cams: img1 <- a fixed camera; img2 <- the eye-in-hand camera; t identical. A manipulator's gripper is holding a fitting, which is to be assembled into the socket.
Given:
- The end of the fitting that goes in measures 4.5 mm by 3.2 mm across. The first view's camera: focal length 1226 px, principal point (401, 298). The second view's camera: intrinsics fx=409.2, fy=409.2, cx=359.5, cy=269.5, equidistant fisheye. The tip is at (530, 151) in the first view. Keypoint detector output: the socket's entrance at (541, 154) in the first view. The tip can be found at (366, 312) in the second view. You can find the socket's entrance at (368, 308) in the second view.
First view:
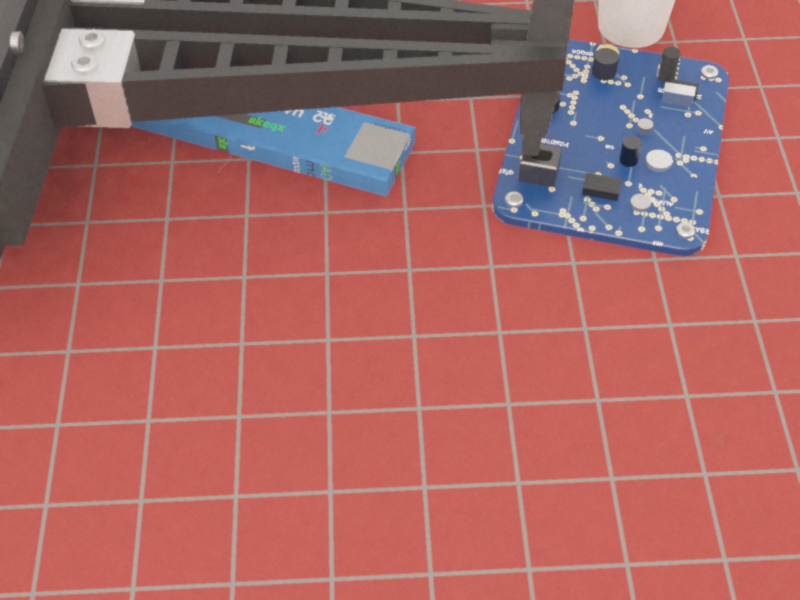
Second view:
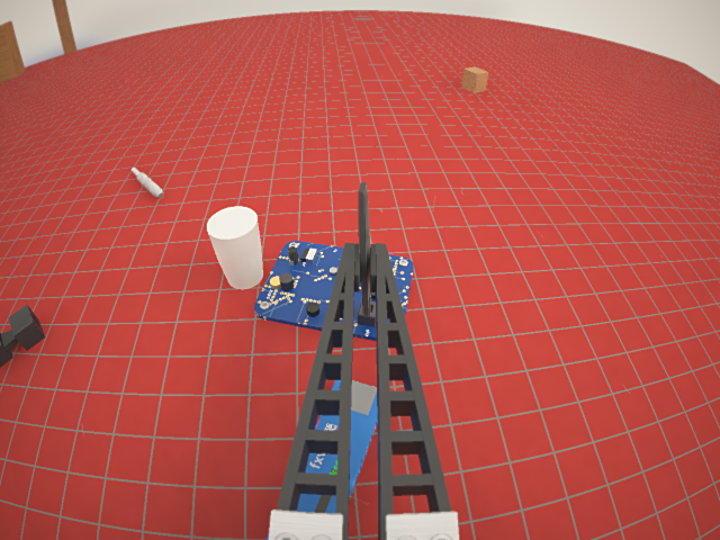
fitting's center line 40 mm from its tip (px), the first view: (551, 18)
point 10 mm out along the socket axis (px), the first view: (544, 124)
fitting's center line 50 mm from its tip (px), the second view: (363, 217)
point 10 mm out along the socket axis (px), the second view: (369, 293)
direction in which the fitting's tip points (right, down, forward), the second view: [0.03, 0.73, 0.68]
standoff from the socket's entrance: 0.3 mm
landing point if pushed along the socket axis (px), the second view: (366, 313)
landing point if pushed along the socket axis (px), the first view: (530, 152)
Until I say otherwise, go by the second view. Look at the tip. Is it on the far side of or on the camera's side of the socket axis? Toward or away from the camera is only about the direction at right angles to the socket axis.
camera's side
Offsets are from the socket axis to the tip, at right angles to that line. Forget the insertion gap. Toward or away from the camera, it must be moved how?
Away from the camera
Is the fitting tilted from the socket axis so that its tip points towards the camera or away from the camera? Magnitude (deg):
towards, 2°
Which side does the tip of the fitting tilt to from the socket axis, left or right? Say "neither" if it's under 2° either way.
right
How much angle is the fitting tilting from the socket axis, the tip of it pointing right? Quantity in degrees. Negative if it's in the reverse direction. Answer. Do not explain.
3
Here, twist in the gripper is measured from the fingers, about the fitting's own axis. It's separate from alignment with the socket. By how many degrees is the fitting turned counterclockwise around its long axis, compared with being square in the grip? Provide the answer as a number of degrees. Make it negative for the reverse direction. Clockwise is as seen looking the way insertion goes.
-8
